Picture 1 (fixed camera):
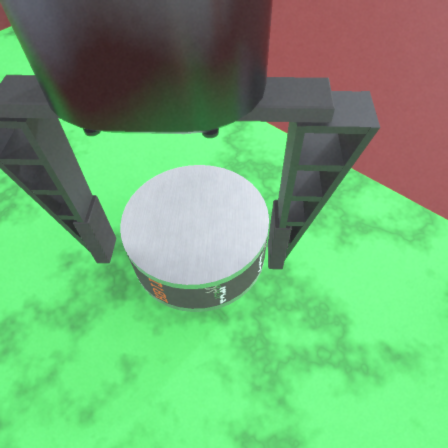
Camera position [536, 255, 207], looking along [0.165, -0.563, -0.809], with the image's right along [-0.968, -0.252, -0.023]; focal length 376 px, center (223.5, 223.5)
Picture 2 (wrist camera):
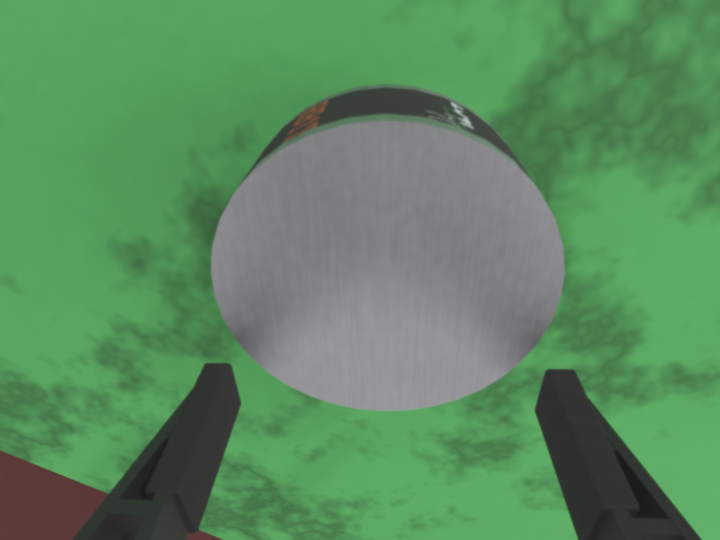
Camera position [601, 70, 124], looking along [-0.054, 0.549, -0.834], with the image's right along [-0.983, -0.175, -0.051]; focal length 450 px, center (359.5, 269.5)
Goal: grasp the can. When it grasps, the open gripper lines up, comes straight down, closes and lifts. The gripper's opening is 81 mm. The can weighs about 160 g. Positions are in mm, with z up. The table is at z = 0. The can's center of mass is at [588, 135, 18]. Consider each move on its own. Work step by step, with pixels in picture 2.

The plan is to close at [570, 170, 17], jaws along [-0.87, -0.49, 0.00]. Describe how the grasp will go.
Open fingertips: [301, 380] and [545, 328]
Their height above the table: 17 mm
Way in: clear.
The fingers overlap it by 18 mm from their tips.
They meet a corner or a slope.
That's too steep for friction to hold.
Answer: It slips out as the fingers close.

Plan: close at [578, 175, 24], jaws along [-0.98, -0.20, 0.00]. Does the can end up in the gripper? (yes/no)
Open fingertips: [263, 379] and [521, 384]
Their height above the table: 24 mm
Way in: clear.
The fingers overlap it by 11 mm from their tips.
They only catch its edge, so the first finger pushes it aside.
Answer: no
